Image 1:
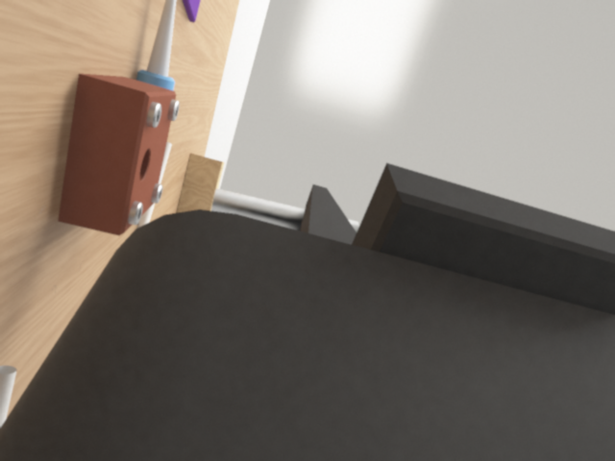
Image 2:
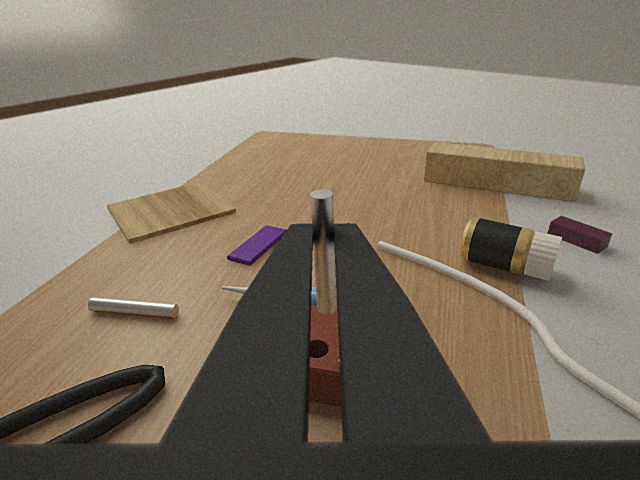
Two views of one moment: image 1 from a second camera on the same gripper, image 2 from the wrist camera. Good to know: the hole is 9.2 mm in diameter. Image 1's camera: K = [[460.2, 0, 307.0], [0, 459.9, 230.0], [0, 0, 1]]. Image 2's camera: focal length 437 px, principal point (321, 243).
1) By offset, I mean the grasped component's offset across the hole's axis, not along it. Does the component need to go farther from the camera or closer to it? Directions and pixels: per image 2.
Farther from the camera, by 2 mm.
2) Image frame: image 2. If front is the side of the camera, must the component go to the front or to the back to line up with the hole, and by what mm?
To the back, 2 mm.
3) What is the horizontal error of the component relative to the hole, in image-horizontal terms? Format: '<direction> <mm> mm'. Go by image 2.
right 4 mm
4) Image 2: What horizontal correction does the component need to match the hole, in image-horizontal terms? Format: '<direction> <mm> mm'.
left 4 mm
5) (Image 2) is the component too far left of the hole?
no
